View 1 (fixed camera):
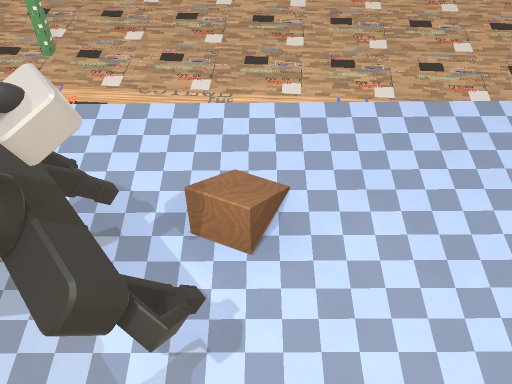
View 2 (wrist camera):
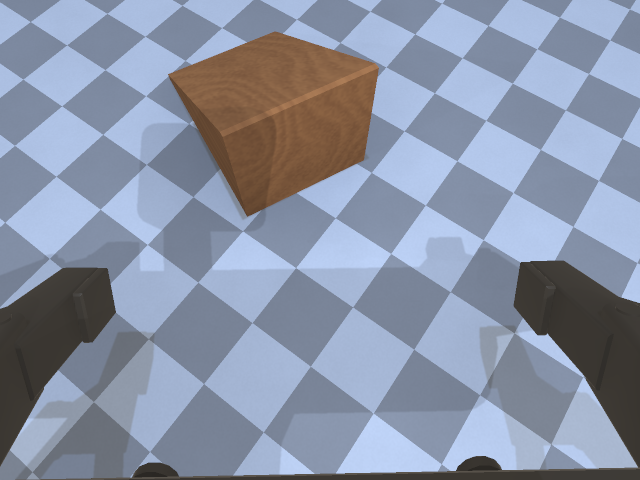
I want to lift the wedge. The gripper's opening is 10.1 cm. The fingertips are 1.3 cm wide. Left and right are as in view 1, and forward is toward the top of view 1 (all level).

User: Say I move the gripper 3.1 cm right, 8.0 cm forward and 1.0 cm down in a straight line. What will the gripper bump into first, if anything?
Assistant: The wedge
